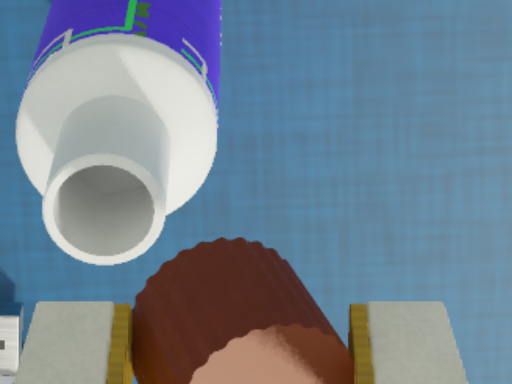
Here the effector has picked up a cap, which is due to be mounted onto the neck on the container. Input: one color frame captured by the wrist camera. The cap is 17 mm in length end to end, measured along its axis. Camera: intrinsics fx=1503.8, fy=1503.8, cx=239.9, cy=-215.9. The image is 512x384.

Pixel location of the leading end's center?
[215, 322]
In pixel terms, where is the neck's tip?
[103, 211]
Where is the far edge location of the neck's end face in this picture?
[98, 265]
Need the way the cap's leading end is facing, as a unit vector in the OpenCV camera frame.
[-0.33, -0.23, 0.92]
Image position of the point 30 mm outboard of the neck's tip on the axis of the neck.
[77, 362]
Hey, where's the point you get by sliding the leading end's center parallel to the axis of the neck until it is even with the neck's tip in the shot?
[217, 241]
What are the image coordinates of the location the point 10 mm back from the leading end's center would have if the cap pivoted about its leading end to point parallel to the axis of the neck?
[213, 378]
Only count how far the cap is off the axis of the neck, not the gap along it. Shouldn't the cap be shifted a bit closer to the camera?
Yes
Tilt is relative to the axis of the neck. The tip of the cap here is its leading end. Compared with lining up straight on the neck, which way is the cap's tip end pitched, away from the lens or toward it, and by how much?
Away from the lens, 2°
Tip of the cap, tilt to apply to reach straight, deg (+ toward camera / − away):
2°
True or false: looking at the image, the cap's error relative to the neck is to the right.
True
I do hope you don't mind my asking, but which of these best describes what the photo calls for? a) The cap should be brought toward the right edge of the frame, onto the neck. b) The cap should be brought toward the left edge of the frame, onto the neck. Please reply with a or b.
b
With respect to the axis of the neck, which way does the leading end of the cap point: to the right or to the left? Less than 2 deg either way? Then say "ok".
Left
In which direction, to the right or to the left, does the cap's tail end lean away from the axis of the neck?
Right
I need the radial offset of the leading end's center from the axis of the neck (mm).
14.5
